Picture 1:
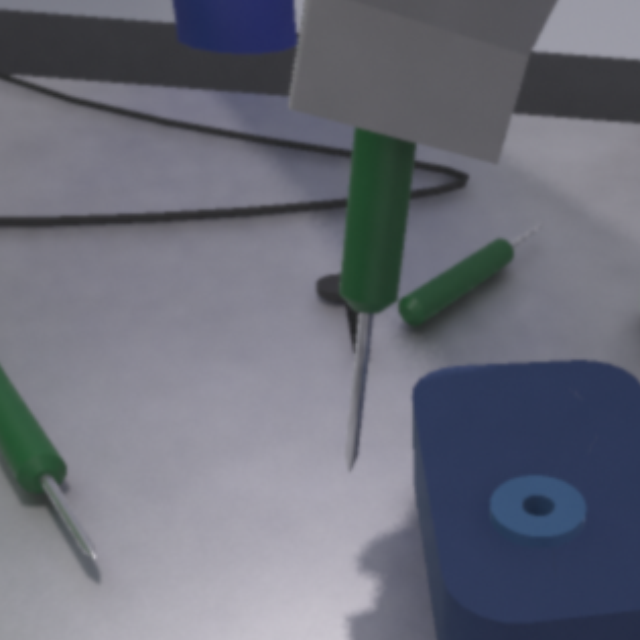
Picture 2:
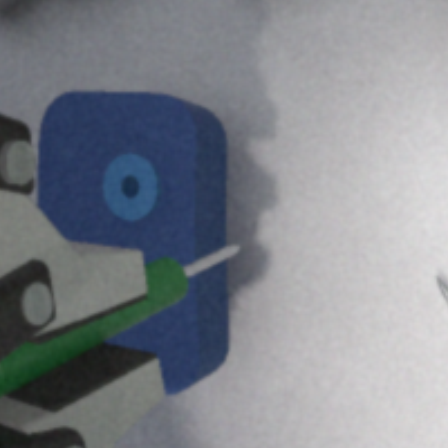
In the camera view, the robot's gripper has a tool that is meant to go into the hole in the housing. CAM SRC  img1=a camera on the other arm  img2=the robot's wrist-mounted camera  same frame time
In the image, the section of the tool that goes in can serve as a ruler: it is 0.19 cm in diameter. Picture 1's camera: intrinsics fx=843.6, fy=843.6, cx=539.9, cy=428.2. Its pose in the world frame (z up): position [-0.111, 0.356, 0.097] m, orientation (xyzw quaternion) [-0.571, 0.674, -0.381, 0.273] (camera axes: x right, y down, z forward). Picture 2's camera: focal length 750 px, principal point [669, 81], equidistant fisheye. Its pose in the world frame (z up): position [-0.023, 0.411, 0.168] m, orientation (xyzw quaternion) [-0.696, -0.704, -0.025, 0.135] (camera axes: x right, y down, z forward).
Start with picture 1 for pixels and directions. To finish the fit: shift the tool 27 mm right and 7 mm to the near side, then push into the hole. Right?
Not yet. Tilt the tool's tail end 8 degrees left and 11 degrees to the near side, pivoting on its tip. Then make that move, and slide it straight in.
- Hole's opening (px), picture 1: [538, 504]
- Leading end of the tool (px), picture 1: [349, 472]
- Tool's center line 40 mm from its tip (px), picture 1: [379, 191]
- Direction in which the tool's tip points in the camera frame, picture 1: [-0.18, 0.91, 0.38]
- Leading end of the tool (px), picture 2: [239, 246]
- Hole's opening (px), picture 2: [129, 187]
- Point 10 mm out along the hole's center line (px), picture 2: [107, 185]
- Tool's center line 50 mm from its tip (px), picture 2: [85, 319]
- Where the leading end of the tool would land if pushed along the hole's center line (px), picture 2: [240, 246]
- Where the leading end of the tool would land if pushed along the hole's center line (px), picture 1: [349, 473]
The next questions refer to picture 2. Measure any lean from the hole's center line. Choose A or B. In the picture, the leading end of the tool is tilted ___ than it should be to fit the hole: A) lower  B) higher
B
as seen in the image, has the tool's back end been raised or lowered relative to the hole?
it's been lowered.
